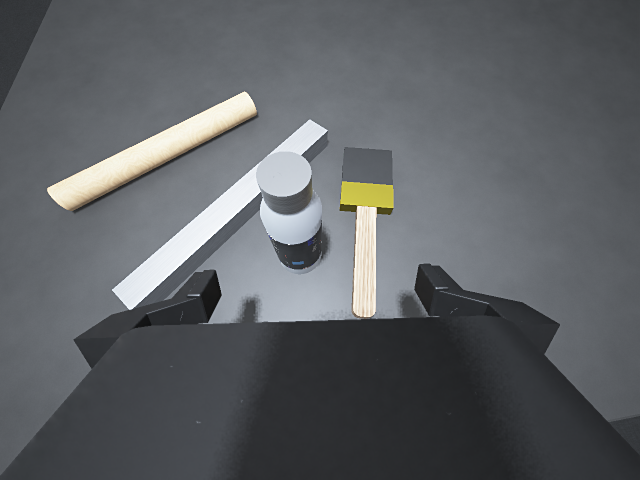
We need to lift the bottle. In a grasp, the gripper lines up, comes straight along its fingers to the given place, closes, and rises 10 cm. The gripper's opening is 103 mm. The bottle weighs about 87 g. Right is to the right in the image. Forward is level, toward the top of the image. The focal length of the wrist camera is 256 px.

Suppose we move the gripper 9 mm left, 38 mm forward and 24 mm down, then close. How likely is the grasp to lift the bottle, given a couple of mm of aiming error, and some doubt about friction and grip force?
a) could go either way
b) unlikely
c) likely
a

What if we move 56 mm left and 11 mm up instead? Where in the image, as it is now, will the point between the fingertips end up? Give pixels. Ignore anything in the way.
(201, 274)

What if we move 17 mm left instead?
(284, 279)
